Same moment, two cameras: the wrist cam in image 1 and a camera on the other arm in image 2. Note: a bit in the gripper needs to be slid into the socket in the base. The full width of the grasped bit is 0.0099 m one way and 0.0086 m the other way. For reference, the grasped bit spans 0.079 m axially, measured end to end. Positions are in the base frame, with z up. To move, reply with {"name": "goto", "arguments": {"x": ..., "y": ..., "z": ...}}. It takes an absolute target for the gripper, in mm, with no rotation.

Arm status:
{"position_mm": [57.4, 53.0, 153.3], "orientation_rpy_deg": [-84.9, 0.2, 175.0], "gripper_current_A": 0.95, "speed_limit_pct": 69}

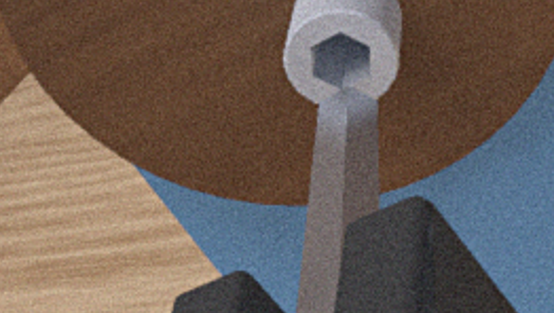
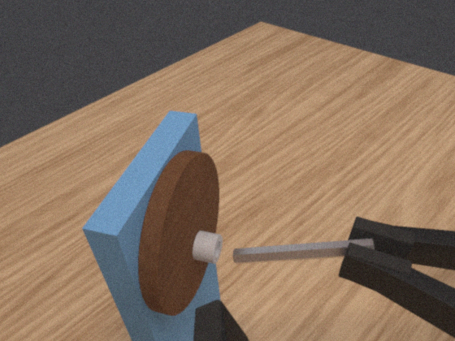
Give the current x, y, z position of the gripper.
[57.4, 53.0, 153.3]
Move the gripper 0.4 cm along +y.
{"name": "goto", "arguments": {"x": 57.4, "y": 57.0, "z": 153.3}}
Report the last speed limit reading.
69%
